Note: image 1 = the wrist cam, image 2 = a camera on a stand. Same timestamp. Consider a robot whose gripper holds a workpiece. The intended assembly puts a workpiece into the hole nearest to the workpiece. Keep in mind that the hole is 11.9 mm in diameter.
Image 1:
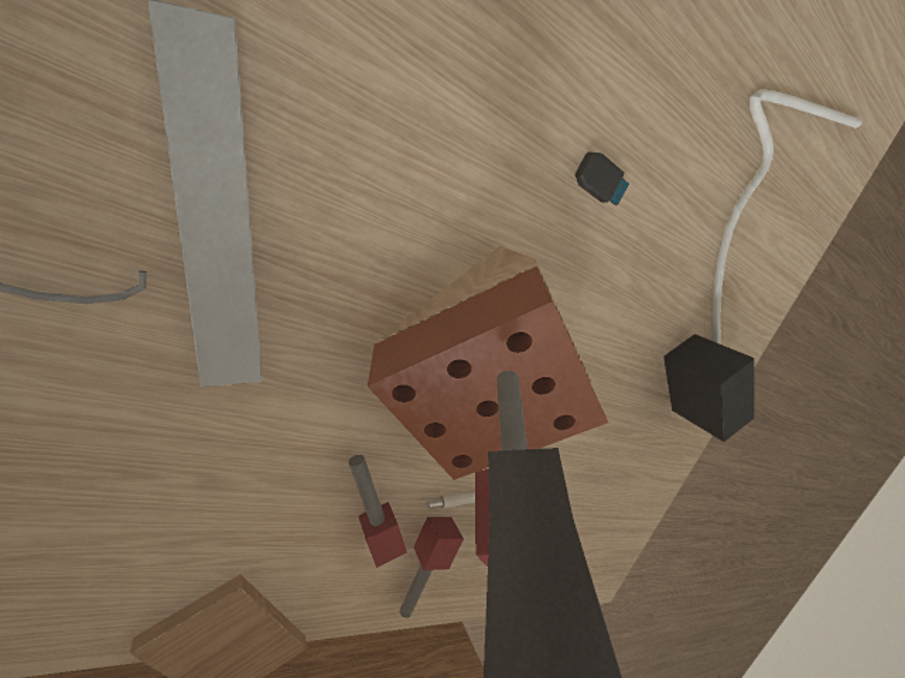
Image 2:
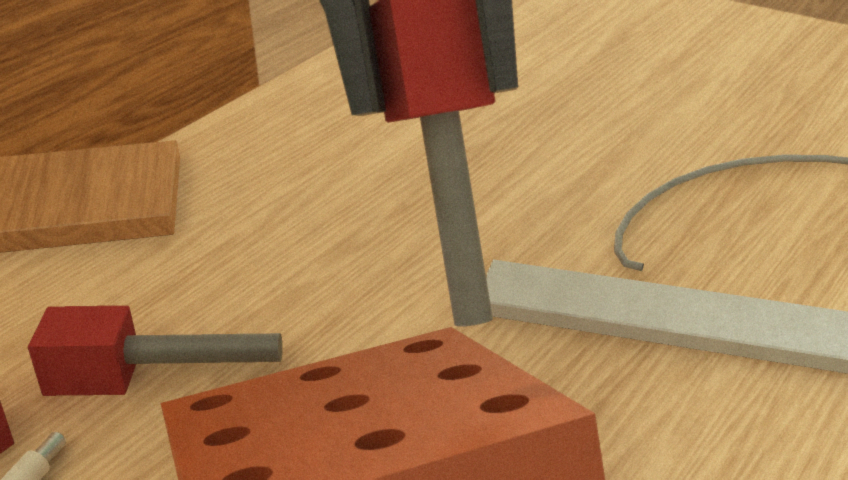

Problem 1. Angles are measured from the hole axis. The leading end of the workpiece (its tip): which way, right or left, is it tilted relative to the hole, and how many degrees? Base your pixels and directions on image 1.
Right, 5°
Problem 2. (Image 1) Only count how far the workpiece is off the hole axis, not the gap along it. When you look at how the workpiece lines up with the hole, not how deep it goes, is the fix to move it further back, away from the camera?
No
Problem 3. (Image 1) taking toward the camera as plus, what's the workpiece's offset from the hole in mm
-3.0 mm
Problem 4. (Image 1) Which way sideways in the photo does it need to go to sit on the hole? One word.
right
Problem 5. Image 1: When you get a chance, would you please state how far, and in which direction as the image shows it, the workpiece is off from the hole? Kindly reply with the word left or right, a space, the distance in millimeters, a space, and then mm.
left 8.9 mm
